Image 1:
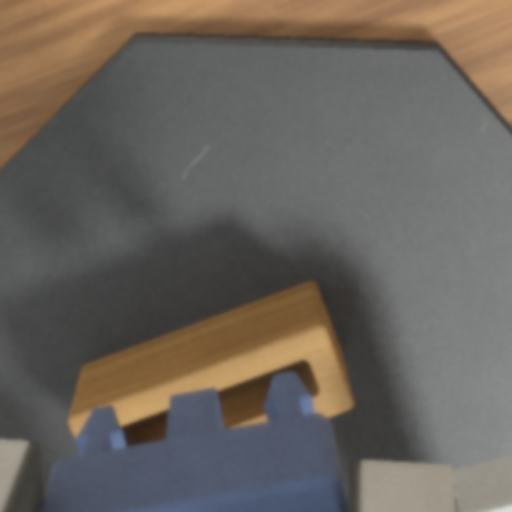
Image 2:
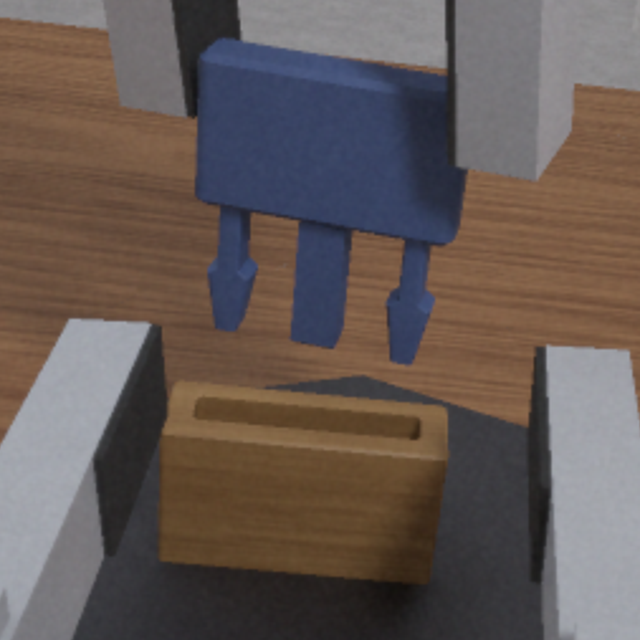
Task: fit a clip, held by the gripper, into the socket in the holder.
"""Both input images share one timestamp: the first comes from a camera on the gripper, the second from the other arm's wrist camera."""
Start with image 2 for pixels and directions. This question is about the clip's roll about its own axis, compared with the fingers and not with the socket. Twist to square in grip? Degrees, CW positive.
+12.7°
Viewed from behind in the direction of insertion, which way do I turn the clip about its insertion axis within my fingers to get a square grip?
Clockwise
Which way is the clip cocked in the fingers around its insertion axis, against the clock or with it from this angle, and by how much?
Against the clock, 12.7°
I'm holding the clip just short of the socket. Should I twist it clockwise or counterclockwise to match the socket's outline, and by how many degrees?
Counterclockwise, 10.3 degrees.
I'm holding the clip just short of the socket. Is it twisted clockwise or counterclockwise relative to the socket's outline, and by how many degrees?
Clockwise, 10.3 degrees.
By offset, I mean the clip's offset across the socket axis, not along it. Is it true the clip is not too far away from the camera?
No
